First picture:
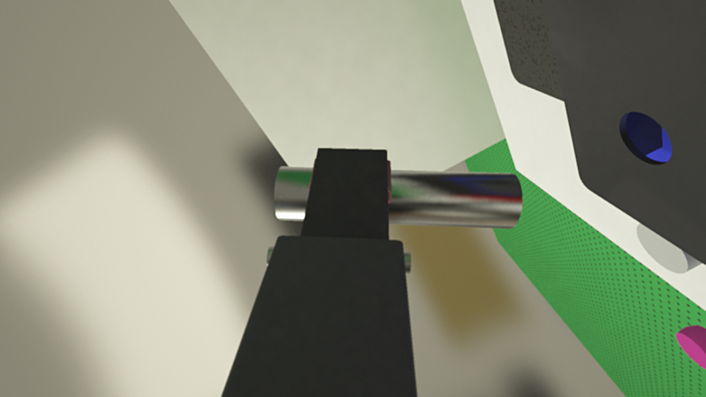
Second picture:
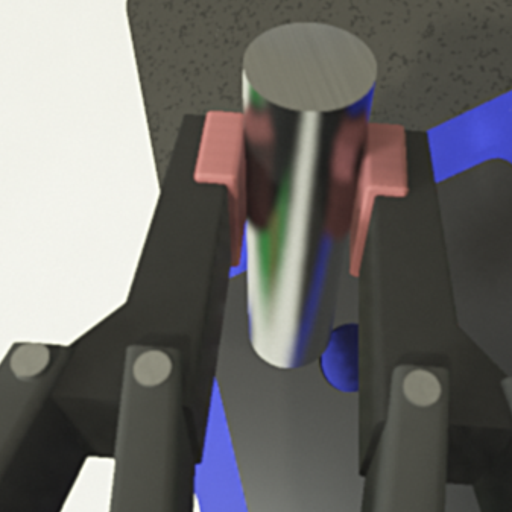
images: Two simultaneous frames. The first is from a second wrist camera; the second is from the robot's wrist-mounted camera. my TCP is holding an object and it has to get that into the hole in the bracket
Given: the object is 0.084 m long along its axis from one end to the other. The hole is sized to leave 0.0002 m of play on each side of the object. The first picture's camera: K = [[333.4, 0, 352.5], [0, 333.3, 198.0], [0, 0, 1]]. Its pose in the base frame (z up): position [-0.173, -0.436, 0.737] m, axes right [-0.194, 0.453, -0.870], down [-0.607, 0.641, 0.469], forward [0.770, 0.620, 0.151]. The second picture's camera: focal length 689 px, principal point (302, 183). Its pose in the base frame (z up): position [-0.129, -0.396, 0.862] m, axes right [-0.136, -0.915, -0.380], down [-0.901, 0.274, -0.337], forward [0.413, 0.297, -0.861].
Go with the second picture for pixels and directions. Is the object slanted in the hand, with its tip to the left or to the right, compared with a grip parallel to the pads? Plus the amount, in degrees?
0 degrees

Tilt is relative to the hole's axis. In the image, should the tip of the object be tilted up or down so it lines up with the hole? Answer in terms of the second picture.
up

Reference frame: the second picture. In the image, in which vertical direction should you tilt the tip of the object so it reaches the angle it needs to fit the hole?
Up

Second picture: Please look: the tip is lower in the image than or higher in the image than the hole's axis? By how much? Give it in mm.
higher, 1 mm

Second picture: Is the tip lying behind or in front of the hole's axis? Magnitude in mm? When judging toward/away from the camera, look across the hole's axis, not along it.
0 mm

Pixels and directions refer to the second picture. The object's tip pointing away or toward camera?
away

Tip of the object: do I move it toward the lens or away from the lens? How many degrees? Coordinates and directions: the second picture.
Toward the lens, 17°
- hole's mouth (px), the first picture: (643, 138)
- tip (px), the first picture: (509, 201)
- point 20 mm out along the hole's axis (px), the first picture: (586, 166)
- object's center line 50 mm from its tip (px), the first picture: (372, 196)
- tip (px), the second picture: (290, 329)
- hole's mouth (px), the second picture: (350, 357)
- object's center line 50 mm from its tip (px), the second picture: (299, 203)
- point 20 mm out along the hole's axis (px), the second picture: (327, 348)
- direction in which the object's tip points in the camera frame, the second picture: [-0.05, 0.64, 0.77]
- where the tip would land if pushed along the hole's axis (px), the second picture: (352, 353)
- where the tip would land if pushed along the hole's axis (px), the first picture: (641, 135)
